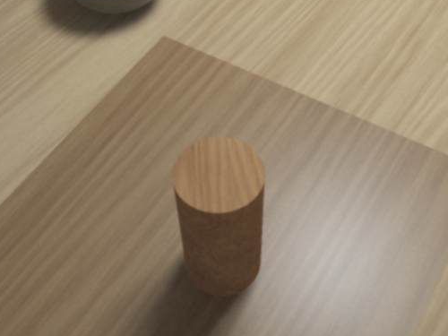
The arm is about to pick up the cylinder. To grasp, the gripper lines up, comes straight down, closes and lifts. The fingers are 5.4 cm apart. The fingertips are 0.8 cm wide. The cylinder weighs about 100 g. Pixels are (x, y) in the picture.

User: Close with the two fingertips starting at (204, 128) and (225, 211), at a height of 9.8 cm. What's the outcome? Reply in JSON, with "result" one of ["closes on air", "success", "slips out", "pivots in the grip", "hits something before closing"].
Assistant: {"result": "closes on air"}
